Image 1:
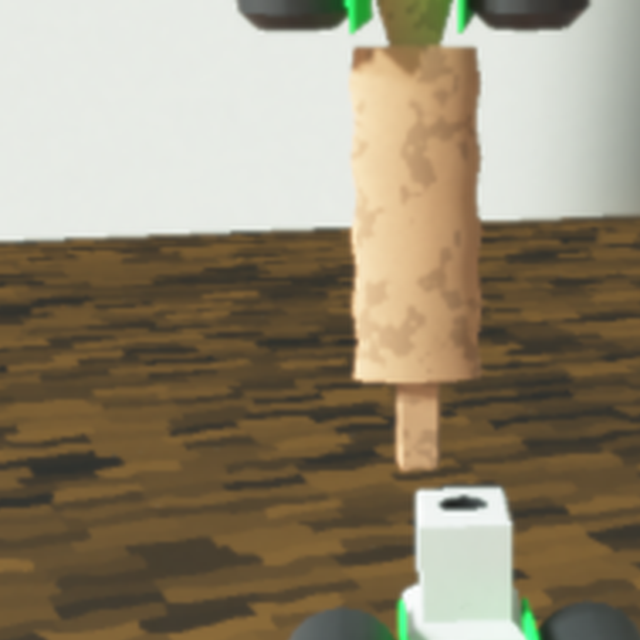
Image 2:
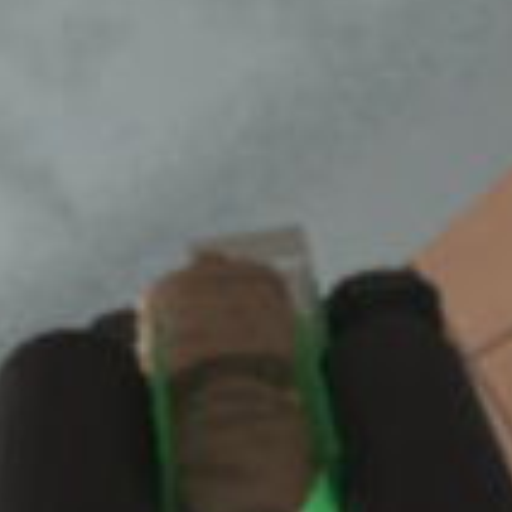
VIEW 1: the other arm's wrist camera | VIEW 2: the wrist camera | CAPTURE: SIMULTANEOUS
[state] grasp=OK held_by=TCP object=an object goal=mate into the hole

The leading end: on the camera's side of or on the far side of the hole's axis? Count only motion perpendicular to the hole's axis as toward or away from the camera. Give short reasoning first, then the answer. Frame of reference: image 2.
Image 2: leading end at (208, 273), hole at (267, 364)
Image 1: leading end at (419, 467), hole at (463, 504)
Let g be the gap along the axis, d the offset away from image 2's camera, and s the offset to the right in image 2
s ≈ -3.9 mm
In image 2 it looks -9.2 mm out along the axis: 0.35 g + 0.93 d + 0.02 s = -9.2
In image 1 it looks 4.0 mm out along the axis: 0.93 g - 0.38 d + 0.02 s = 4.0
Solving: g = 0.3 mm, d = -9.9 mm
So: Camera's side
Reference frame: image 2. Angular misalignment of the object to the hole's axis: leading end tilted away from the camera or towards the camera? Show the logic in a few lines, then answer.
If it were straight, the object would be seen about 18° from end-on
It's seen about 12° from end-on
Its back end leans 18 - 12 = 6° towards the camera, so its leading end points away from the camera
So: Away
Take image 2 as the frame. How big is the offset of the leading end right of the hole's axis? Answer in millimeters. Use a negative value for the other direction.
-3.9
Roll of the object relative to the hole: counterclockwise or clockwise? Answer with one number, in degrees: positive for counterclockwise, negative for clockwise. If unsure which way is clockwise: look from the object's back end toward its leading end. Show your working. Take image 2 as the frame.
Across its leading end, its midline runs from (187, 276) to (228, 269)
Matched to the hole, that would run from (187, 276) to (229, 269)
So it's rolled about 2° counterclockwise
So: 2
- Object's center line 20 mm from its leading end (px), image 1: (417, 278)
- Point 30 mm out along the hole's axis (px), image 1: (460, 208)
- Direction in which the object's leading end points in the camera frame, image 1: [0.01, 0.98, 0.21]
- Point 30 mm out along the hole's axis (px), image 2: (292, 495)
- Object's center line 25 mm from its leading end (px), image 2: (219, 335)
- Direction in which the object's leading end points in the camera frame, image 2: [-0.04, -0.11, 0.99]
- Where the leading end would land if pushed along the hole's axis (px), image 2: (208, 271)
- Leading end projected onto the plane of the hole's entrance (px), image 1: (419, 470)
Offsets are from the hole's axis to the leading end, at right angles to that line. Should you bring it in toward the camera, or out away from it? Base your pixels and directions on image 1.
In toward the camera
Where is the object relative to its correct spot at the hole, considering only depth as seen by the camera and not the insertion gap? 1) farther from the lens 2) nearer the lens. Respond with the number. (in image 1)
1
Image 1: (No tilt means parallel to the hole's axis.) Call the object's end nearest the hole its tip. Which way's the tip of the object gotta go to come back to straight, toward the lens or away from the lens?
Away
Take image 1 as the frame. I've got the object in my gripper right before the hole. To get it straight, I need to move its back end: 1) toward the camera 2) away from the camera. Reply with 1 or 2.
1
